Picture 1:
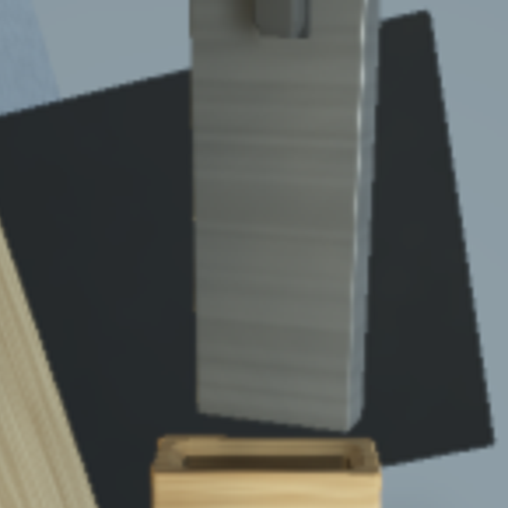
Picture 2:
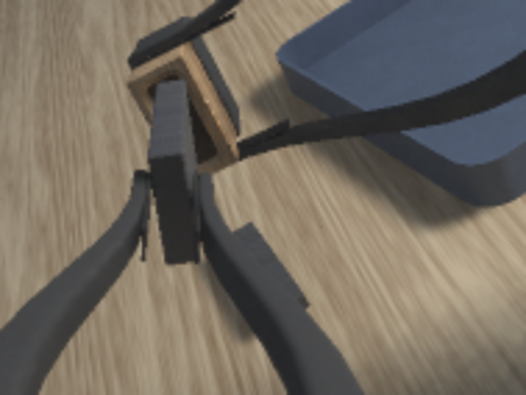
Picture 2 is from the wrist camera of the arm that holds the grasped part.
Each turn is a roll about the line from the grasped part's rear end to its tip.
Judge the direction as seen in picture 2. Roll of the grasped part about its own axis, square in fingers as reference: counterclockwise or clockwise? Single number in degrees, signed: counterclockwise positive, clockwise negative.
10.7
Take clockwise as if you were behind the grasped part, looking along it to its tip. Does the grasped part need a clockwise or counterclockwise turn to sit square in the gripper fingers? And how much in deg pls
clockwise, 10.7°
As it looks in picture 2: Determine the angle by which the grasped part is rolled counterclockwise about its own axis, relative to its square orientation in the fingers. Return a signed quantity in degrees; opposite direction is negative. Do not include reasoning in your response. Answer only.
10.7
